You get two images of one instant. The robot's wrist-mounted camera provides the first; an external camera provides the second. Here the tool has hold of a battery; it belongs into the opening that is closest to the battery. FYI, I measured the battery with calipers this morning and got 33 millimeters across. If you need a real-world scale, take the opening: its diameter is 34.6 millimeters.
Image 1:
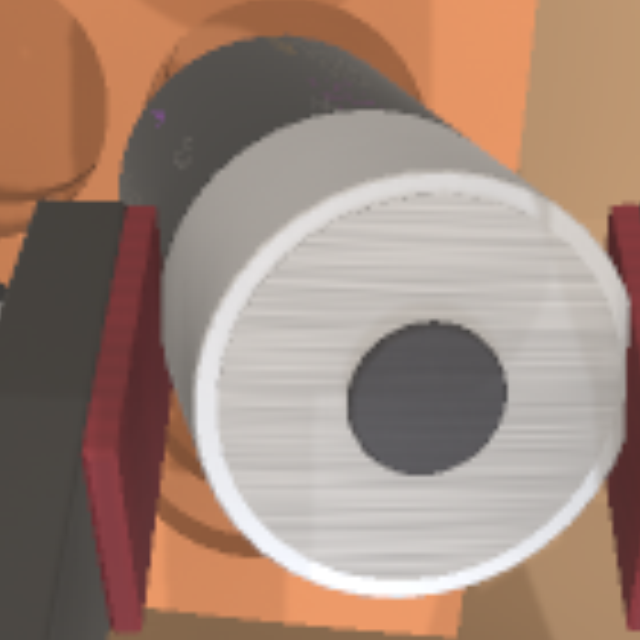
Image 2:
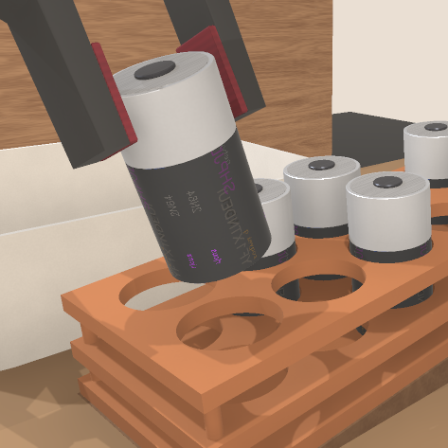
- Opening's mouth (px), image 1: (283, 139)
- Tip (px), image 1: (274, 188)
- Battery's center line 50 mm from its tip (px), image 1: (387, 345)
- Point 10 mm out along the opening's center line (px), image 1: (279, 157)
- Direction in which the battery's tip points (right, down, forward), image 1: [-0.23, -0.08, 0.97]
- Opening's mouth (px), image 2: (230, 321)
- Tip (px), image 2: (221, 251)
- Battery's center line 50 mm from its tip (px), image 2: (168, 108)
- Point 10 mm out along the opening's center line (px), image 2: (227, 293)
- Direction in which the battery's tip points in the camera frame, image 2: [0.20, 0.87, 0.45]
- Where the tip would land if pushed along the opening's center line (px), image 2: (229, 321)
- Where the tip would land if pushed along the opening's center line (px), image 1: (285, 140)

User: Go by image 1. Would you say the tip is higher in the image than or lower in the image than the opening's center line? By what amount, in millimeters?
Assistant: Lower, 0.1 mm

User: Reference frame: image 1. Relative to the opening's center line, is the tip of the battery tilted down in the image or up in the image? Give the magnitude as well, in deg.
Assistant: Up, 1°

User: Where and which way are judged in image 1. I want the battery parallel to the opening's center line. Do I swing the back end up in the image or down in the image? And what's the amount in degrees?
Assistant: Up, 1°

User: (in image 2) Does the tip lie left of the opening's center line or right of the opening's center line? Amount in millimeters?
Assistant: Left, 0.2 mm
